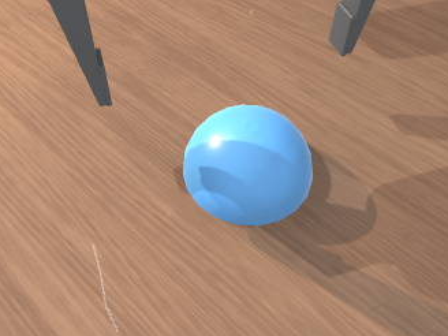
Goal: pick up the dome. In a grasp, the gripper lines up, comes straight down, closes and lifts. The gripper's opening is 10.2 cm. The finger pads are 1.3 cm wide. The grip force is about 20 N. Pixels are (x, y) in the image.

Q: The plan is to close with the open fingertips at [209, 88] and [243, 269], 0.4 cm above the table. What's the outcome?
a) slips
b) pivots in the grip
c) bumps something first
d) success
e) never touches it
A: d
